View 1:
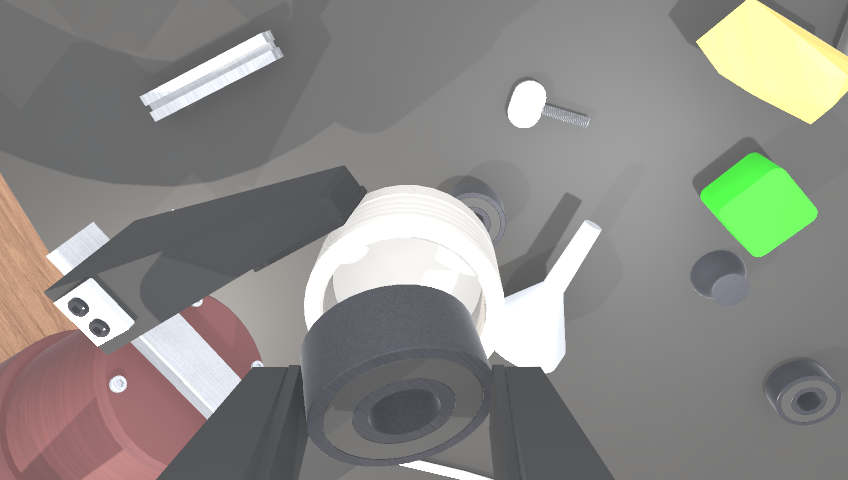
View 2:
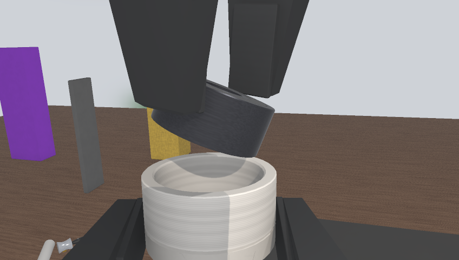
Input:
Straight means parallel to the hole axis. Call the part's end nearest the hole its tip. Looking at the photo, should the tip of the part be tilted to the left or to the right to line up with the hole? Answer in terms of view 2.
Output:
To the right.
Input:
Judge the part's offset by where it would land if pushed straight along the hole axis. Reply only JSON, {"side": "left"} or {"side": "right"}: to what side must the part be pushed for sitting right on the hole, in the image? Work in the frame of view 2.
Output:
{"side": "right"}
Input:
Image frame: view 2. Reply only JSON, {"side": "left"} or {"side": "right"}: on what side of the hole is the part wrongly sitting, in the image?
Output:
{"side": "left"}
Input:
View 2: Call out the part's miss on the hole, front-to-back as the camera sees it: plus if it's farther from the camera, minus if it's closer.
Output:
-2.3 mm
